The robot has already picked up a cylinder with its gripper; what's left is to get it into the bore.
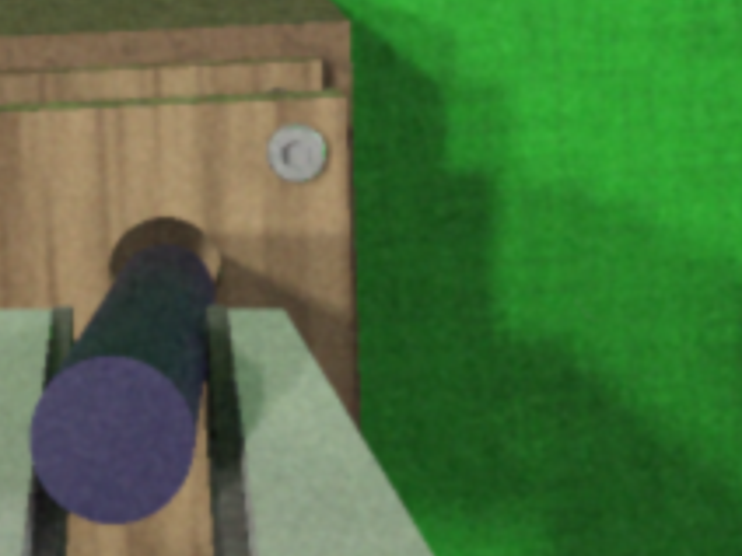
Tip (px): (165, 293)
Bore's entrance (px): (165, 271)
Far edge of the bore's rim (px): (165, 325)
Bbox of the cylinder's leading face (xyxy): [116, 244, 215, 343]
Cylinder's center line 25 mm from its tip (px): (147, 341)
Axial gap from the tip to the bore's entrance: 10 mm
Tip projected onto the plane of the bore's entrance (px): (165, 262)
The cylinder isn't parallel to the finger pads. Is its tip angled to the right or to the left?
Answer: Right
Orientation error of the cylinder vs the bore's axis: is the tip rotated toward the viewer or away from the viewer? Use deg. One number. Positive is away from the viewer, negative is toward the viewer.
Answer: 11
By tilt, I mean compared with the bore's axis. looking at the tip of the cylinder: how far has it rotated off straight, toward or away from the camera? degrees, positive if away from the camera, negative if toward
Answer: +11°
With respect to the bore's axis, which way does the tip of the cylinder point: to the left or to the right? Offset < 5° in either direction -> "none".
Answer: none
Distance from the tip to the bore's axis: 1 mm
